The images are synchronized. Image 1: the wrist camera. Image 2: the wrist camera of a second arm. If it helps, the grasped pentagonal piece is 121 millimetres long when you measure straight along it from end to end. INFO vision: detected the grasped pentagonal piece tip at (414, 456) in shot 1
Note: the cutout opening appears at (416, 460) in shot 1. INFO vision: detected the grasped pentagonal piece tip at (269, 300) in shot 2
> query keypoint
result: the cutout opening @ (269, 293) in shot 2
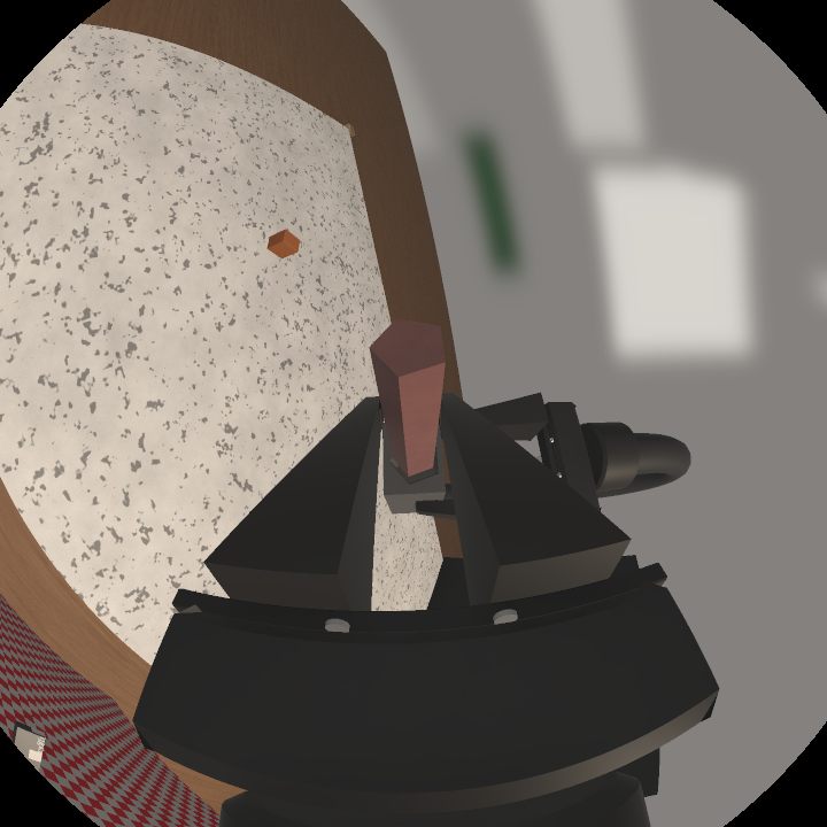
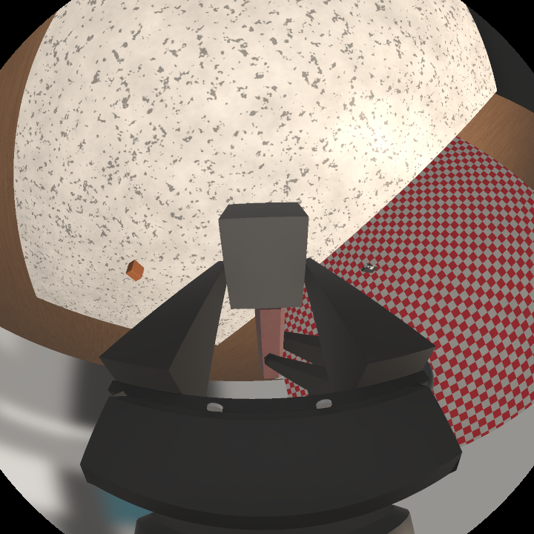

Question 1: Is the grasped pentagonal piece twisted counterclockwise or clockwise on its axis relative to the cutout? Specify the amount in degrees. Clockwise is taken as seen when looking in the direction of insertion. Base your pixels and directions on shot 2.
0°
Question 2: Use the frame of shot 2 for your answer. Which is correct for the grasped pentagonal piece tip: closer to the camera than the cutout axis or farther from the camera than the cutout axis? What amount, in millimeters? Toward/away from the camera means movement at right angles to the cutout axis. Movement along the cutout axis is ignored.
1.2 mm farther
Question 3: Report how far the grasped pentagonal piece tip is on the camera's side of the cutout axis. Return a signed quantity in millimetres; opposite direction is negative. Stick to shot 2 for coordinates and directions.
-1.2
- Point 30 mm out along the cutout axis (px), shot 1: (415, 444)
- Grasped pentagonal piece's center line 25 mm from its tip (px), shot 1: (413, 442)
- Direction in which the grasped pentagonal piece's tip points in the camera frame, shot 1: [0.02, 0.46, 0.89]
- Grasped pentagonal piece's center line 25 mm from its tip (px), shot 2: (270, 319)
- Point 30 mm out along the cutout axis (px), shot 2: (269, 317)
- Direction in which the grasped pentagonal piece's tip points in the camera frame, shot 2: [-0.02, -0.86, -0.51]
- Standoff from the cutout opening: 8.7 mm
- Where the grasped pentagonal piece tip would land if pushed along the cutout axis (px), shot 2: (269, 292)
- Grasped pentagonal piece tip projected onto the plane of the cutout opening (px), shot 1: (414, 460)
